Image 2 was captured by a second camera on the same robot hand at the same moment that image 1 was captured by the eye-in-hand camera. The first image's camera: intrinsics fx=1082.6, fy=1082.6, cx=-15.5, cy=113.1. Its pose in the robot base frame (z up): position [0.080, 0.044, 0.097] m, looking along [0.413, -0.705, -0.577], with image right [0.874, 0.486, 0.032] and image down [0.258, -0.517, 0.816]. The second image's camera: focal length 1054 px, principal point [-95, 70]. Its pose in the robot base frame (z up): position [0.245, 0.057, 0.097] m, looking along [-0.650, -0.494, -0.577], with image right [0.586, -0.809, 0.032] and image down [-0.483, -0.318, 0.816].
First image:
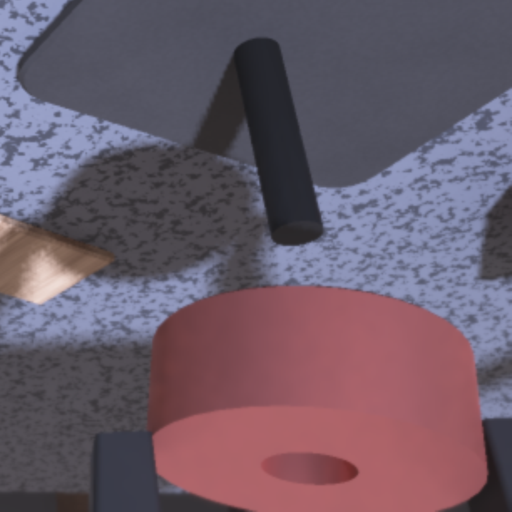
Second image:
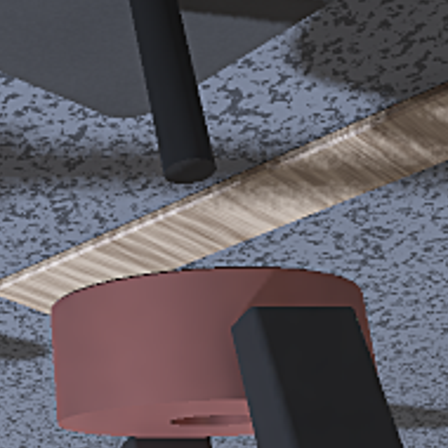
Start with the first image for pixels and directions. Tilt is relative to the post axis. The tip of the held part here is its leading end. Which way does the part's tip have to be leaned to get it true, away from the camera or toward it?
Toward

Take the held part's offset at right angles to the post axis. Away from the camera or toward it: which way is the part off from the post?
toward

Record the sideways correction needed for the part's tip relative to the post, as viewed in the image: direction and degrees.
Left, 10°

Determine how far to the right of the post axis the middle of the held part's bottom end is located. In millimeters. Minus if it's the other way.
-2

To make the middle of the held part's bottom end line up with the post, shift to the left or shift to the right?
right
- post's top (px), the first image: [297, 233]
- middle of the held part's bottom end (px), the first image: [306, 355]
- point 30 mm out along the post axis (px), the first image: [351, 475]
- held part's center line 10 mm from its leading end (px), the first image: [308, 440]
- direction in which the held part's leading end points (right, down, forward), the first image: [0.15, -0.81, 0.57]
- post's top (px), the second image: [190, 171]
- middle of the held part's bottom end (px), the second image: [201, 303]
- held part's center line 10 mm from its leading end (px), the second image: [211, 391]
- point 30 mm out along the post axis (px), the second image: [241, 411]
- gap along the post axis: 16 mm
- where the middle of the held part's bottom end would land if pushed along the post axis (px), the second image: [175, 181]
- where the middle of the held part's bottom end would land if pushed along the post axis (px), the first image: [279, 230]

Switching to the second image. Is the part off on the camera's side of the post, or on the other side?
the other side

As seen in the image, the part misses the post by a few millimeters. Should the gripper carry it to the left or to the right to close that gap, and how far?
To the right, 2 mm

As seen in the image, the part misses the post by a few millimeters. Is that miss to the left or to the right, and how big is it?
To the left, 2 mm

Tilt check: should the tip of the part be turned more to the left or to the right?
left

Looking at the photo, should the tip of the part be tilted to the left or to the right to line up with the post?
To the left.
